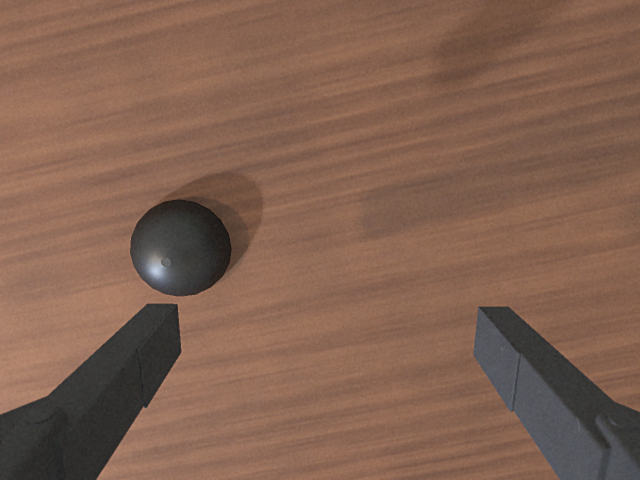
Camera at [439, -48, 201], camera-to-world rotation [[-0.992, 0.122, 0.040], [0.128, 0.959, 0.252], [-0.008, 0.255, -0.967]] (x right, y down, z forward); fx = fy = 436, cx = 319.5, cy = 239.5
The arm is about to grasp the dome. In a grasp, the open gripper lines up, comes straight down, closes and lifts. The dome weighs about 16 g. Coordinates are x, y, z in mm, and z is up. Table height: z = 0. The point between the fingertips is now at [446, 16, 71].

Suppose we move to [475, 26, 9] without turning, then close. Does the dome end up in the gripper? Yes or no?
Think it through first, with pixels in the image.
Open fingertips: [165, 296] and [369, 297]
Their height above the table: 9 mm
Way in: a finger hits the dome at [156, 286].
Answer: No

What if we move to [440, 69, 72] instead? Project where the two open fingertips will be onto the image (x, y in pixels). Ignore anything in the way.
[227, 462] and [500, 465]

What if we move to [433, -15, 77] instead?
[194, 236] and [523, 238]

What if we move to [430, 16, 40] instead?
[245, 287] and [490, 289]
